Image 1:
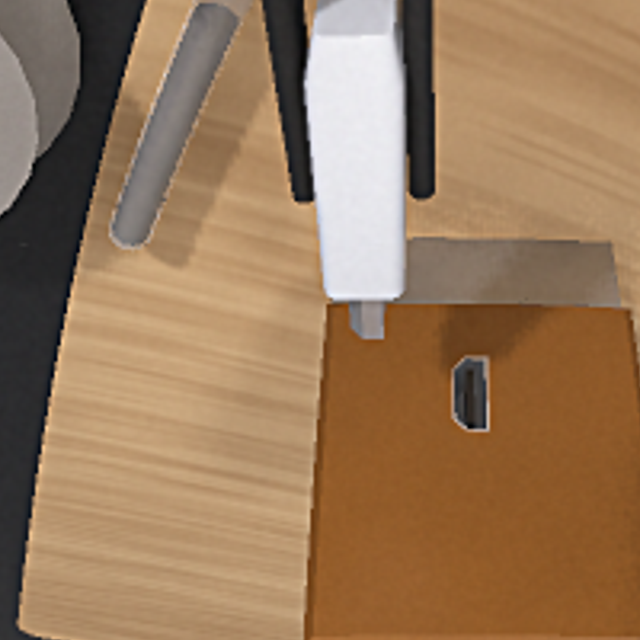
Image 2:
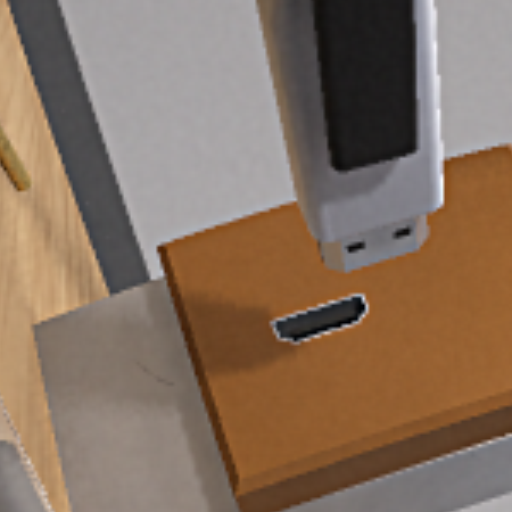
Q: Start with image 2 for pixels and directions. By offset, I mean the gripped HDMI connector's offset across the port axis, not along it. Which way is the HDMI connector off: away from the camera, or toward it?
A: toward
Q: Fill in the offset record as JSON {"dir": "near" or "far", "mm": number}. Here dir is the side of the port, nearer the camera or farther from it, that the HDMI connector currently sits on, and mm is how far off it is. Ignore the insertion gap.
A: {"dir": "near", "mm": 13.4}
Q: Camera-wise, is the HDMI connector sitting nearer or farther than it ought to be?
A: nearer
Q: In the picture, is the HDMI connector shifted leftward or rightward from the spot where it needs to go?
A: It's shifted rightward.
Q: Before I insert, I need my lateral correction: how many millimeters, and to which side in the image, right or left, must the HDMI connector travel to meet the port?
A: 9.1 mm, left
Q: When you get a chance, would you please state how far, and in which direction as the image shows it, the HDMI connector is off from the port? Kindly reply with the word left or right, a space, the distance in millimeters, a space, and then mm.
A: right 9.1 mm
